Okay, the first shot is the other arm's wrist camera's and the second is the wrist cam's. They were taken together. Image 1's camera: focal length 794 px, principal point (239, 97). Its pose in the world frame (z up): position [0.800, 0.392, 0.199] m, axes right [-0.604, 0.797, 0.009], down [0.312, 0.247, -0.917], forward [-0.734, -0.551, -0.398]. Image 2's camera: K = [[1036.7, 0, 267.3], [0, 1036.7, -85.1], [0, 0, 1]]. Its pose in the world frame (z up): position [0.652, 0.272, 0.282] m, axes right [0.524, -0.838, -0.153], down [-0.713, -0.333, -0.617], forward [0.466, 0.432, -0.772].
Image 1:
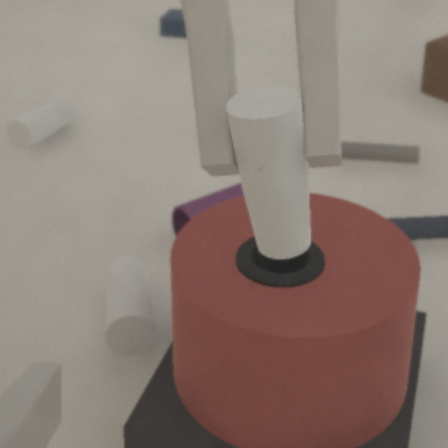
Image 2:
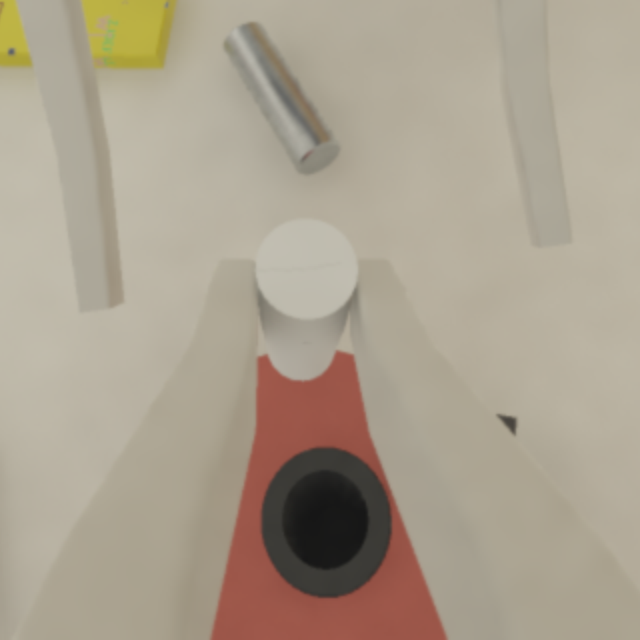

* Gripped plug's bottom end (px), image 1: (284, 242)
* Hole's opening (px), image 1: (280, 255)
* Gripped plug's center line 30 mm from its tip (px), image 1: (264, 112)
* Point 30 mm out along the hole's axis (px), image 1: (284, 144)
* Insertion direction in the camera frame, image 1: [-0.01, 0.92, 0.40]
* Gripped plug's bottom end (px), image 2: (300, 345)
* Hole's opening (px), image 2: (325, 518)
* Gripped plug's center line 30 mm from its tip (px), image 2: (306, 273)
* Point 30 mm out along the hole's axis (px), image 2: (301, 483)
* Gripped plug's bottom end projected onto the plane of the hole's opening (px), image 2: (314, 376)
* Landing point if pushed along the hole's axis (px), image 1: (281, 315)
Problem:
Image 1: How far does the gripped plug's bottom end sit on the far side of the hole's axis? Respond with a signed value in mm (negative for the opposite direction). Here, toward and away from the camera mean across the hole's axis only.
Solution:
-22
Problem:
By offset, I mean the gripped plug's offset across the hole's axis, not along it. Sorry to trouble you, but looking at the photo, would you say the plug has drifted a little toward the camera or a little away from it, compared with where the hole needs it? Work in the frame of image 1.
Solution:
toward
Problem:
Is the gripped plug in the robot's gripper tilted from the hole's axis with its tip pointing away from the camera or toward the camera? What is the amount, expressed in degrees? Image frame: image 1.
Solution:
Away, 2 degrees
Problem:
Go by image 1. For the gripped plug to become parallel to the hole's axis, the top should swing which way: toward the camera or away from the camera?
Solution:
Away
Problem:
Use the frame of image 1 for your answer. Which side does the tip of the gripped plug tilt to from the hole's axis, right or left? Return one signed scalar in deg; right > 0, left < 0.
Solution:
9
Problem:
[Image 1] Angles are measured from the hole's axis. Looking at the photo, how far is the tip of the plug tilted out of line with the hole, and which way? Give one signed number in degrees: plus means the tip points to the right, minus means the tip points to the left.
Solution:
9°
